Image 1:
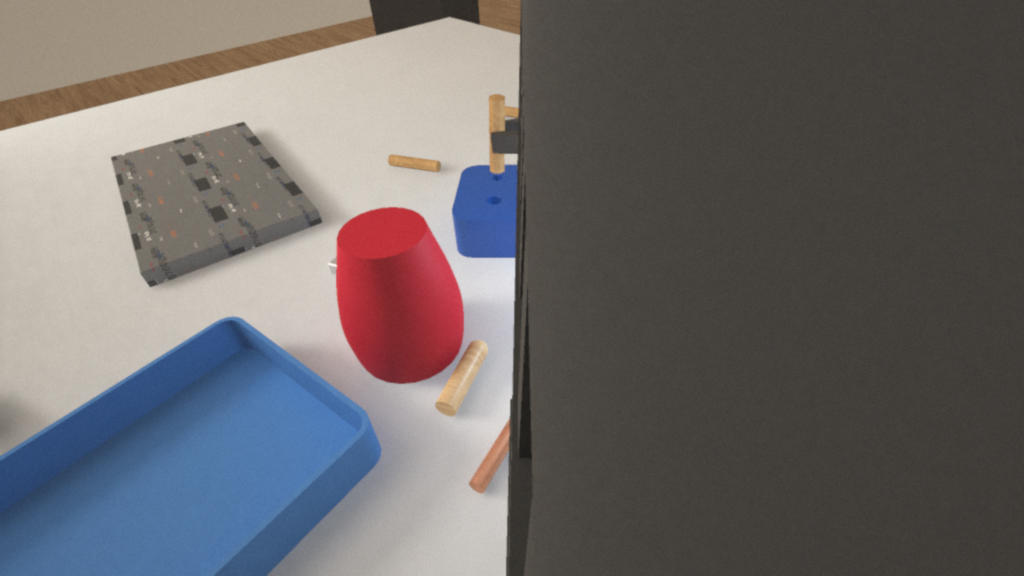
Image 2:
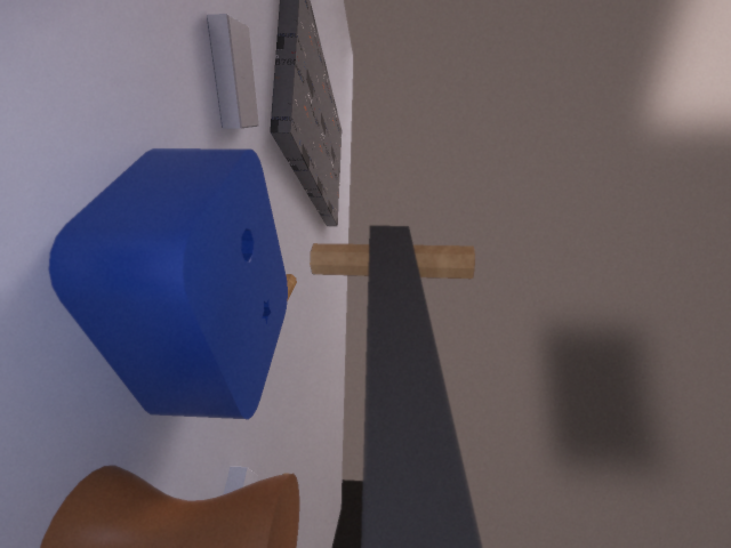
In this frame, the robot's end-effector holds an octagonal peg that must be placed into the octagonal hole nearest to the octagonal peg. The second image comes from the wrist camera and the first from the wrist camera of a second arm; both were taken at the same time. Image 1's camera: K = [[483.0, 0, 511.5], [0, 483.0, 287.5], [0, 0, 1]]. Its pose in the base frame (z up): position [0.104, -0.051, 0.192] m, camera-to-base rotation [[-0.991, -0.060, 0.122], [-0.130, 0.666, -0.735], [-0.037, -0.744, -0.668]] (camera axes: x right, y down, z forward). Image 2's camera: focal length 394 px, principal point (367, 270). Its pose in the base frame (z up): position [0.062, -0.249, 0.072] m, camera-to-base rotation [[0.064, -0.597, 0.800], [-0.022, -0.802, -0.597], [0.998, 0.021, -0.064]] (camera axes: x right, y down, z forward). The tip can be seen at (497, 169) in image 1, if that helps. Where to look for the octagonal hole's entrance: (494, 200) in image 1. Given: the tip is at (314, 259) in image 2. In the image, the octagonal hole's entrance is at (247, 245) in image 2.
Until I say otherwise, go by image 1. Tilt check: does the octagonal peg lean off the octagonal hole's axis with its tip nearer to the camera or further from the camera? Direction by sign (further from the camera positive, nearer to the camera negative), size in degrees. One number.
3
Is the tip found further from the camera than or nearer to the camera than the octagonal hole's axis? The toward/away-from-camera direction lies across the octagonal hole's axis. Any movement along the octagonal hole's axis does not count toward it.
Further
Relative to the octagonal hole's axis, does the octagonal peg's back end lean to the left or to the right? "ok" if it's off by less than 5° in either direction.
ok
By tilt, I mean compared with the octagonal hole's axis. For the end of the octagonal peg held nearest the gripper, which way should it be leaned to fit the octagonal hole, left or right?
left
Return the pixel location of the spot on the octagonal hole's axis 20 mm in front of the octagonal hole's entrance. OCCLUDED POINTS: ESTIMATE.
(492, 171)
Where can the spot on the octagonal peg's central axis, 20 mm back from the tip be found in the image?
(497, 139)
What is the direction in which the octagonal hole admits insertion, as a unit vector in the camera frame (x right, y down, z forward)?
[0.04, 0.74, 0.67]
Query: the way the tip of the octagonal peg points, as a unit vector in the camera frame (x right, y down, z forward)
[-0.02, 0.71, 0.70]
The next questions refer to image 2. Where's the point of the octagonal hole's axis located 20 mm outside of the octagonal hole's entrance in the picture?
(315, 246)
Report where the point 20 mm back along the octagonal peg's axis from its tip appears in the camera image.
(382, 260)
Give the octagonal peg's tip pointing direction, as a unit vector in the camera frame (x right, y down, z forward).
[-0.99, -0.03, 0.14]
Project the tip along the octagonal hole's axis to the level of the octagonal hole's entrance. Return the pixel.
(246, 257)
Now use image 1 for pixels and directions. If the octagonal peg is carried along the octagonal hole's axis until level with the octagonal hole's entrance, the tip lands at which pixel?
(499, 198)
